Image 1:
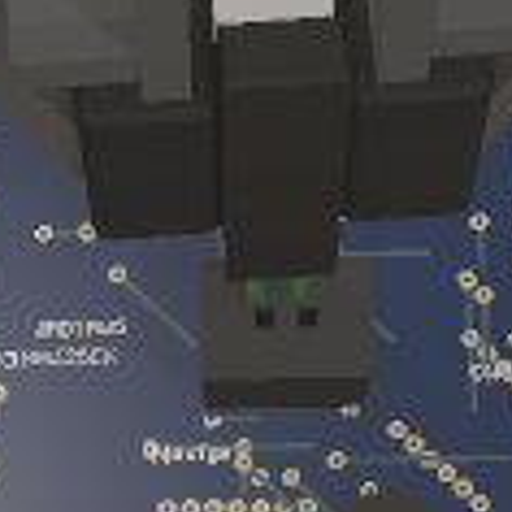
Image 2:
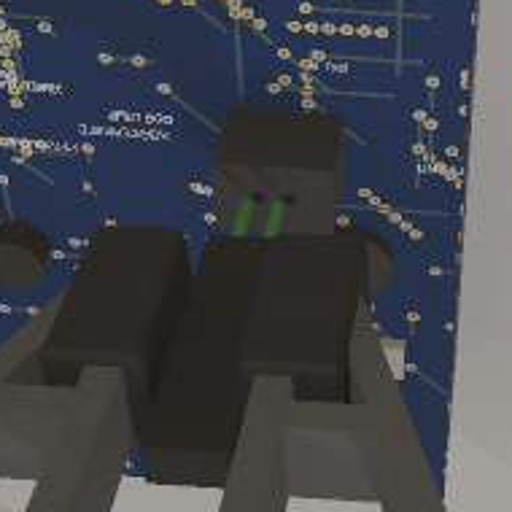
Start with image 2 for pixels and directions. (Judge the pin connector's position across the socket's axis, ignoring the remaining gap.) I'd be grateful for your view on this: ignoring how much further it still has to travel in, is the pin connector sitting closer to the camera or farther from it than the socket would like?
closer
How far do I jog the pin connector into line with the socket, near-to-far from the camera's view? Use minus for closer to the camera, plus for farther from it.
+1 mm
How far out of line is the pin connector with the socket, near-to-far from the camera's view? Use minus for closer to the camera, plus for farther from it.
-1 mm
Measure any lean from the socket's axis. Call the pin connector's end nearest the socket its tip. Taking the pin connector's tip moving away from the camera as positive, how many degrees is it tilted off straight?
6.5°
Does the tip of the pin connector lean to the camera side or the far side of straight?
It leans to the far side, by 6.5°.
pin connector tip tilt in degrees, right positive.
1.9
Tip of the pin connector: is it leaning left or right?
Right.
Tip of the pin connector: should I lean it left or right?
Left.
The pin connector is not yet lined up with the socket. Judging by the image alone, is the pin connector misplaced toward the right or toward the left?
Toward the left
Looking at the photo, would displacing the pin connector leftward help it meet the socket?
No
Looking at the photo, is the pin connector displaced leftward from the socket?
Yes
